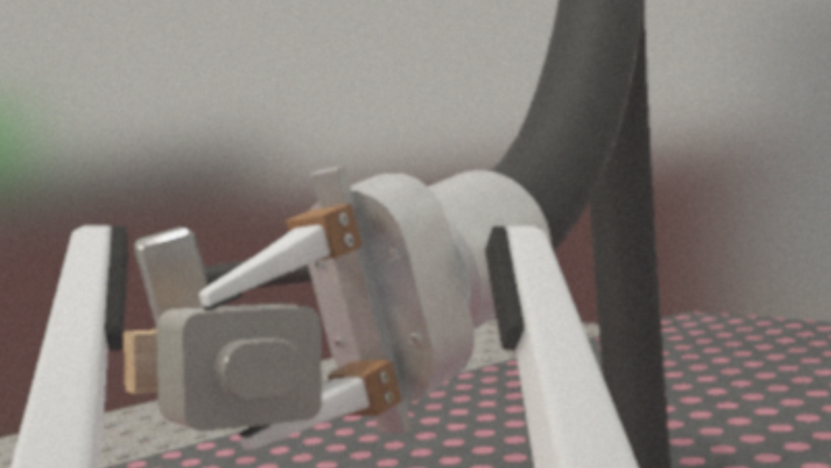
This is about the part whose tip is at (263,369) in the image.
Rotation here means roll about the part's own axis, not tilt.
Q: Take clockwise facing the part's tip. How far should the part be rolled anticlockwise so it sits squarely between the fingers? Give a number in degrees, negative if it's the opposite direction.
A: +15

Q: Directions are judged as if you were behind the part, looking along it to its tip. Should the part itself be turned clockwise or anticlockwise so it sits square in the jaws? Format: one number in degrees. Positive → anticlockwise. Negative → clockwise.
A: -15

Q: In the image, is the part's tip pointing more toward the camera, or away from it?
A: Toward

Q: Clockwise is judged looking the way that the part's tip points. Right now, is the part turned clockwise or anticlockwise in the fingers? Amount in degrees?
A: 15° anticlockwise
